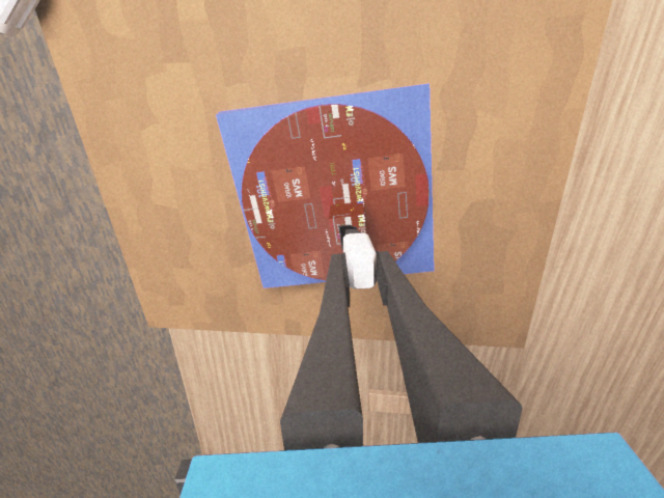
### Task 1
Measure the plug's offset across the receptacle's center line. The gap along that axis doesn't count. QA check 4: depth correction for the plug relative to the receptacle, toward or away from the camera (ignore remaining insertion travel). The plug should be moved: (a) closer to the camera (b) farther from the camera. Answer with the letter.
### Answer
b

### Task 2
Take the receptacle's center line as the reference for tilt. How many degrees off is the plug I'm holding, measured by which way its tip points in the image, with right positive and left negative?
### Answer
-6.0°

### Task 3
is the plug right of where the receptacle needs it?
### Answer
yes

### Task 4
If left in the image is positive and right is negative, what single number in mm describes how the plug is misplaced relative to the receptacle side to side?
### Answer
-2.5 mm

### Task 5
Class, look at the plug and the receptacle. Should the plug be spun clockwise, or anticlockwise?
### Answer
anticlockwise

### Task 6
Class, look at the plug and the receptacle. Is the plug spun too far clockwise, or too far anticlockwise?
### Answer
clockwise

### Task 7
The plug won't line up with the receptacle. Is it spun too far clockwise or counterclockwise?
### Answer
It's spun 5.6° too far clockwise.

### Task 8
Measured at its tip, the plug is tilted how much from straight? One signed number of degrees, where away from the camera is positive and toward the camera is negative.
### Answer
+5.4°

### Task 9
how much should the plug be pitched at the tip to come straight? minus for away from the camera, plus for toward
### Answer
+5.4°
